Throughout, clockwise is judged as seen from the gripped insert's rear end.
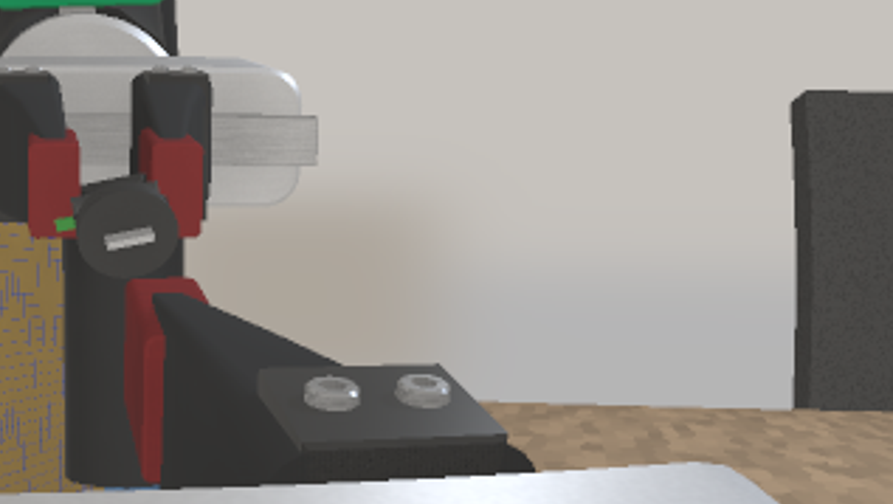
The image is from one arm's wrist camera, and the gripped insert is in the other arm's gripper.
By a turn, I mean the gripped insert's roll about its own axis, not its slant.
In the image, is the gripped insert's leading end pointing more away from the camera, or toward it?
toward
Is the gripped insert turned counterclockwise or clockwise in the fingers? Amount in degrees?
clockwise, 11 degrees
